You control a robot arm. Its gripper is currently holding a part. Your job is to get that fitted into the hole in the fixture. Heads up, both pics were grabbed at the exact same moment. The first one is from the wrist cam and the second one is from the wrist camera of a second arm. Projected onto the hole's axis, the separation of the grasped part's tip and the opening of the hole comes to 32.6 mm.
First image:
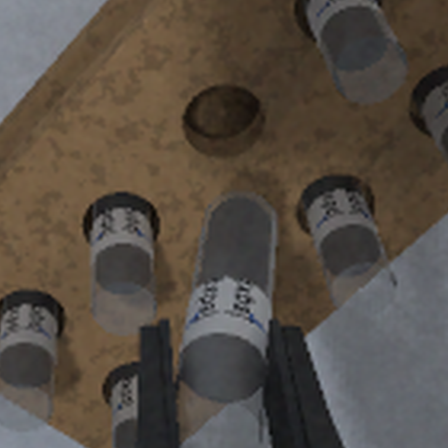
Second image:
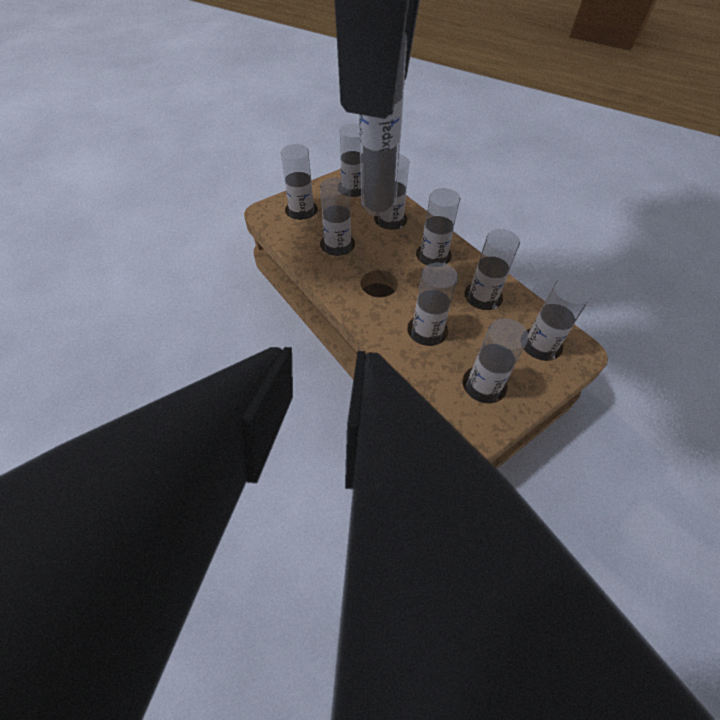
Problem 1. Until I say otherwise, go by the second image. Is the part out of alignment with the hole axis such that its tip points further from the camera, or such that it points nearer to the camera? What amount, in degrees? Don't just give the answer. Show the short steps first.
Tip at (378, 204)
20 mm back along its center line: (379, 144)
If it were straight, that would be at (382, 136)
The difference has a component of 7.0 px nearer to the camera
At about 2.09 px/mm, that's 7.0 / 2.09 = 3.3 mm
Its back end leans asin(3.3 / 20) = 9° that way, so its tip points further from the camera
=> 9 deg further
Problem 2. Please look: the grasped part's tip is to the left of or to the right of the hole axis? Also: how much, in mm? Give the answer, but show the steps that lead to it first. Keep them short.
Tip at (378, 204), hole at (379, 283)
Gap along the axis ≈ 32.6 mm
Pushed straight in, it lands at (374, 284)
Its miss has a component of 4.5 px to the left
Scale that way ≈ 2.81 px/mm
Offset = 4.5 / 2.81 = 1.6 mm
=> 1.6 mm left
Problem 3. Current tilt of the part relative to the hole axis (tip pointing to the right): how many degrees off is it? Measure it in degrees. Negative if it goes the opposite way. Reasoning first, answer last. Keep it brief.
Tip at (378, 204)
20 mm back along its center line: (379, 144)
If it were straight, that would be at (382, 136)
The difference has a component of 2.1 px to the left
At about 3.94 px/mm, that's 2.1 / 3.94 = 0.5 mm
Its back end leans asin(0.5 / 20) = 1° that way, so its tip points to the right
=> 1
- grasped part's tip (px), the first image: (240, 218)
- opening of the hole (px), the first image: (223, 121)
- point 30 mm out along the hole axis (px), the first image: (243, 217)
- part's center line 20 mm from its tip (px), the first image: (230, 301)
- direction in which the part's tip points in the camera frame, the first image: [0.17, -0.52, 0.83]
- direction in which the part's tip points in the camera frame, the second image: [0.02, 0.42, 0.91]
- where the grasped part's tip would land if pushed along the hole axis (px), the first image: (219, 113)
